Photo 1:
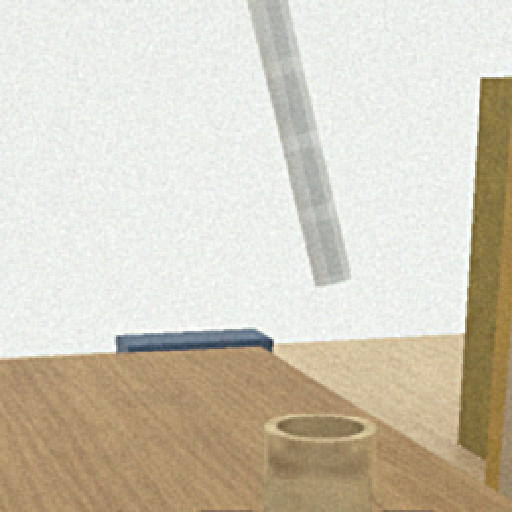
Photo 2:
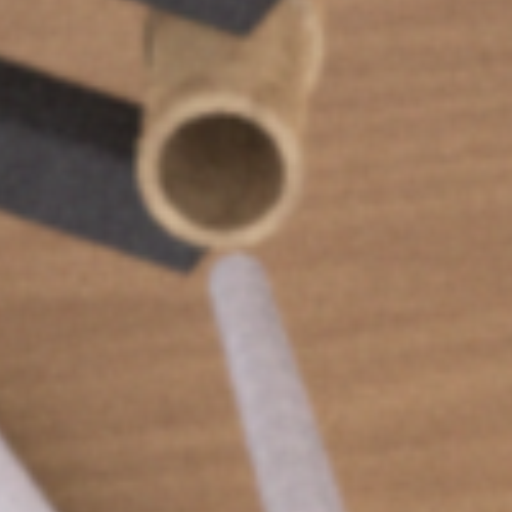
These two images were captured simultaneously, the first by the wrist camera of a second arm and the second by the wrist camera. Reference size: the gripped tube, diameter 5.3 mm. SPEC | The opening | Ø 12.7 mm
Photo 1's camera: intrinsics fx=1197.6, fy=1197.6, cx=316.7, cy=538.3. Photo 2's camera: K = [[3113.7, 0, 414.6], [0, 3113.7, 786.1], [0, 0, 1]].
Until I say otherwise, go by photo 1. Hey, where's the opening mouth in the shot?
[320, 426]

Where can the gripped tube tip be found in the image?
[333, 281]

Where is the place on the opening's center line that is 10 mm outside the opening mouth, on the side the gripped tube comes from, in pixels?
[322, 357]

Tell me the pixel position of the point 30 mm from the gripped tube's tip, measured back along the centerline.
[280, 55]

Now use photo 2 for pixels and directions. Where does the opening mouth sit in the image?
[221, 172]

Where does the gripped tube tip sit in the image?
[237, 282]

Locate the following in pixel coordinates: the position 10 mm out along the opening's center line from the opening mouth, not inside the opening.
[217, 216]

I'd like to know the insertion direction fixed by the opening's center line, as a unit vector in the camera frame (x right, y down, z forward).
[-0.01, -0.58, 0.82]

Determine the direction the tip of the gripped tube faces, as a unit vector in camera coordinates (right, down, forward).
[-0.11, -0.36, 0.93]

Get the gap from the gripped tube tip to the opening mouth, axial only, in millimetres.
20.0 mm

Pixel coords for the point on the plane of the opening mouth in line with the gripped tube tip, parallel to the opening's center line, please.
[244, 191]

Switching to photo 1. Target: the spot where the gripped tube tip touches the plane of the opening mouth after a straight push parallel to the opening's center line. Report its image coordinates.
[329, 422]

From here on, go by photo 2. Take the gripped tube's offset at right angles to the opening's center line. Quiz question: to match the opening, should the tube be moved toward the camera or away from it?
Toward it

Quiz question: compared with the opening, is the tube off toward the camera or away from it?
Away from it

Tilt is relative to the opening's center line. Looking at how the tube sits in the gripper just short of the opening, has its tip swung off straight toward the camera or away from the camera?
Its tip has swung 15° away from the camera.

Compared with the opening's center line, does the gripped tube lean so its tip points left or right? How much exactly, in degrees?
left, 4°

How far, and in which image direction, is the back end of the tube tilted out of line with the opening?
4° to the right

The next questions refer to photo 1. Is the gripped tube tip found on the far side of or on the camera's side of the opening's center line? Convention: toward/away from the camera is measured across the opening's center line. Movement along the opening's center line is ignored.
far side
